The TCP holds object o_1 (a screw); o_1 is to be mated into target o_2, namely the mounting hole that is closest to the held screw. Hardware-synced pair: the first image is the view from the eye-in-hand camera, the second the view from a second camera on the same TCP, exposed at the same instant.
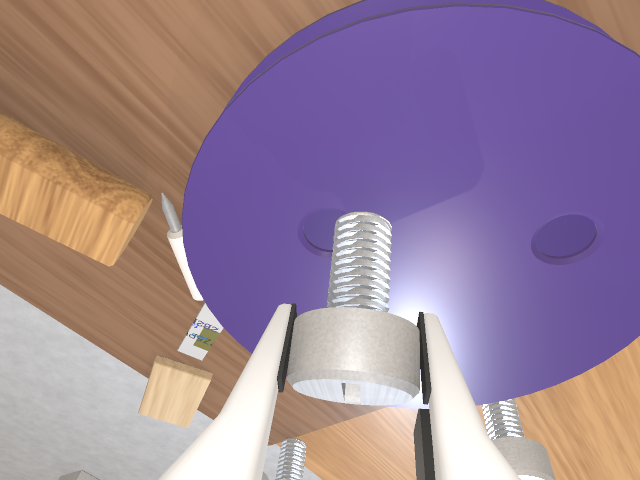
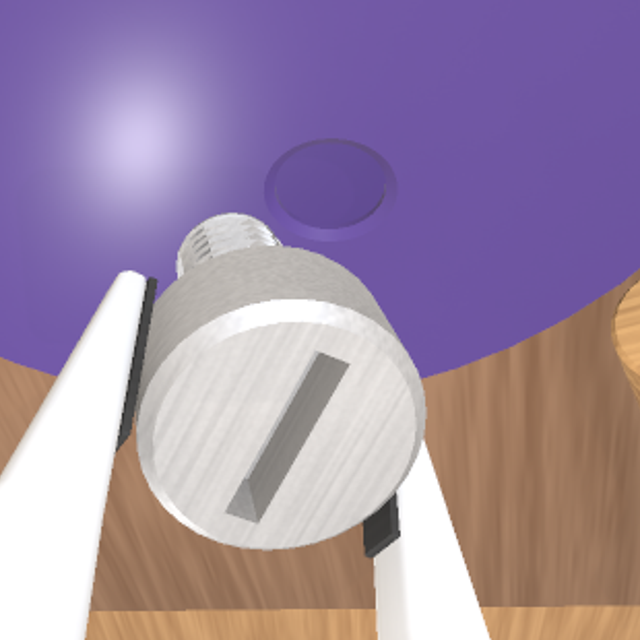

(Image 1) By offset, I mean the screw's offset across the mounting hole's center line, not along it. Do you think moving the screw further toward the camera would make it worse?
Yes
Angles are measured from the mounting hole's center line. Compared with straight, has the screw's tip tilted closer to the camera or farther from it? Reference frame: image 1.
Closer to the camera.
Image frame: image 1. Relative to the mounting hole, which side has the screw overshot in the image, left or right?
Right
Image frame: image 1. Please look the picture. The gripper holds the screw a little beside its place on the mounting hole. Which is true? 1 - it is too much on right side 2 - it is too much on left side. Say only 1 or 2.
1
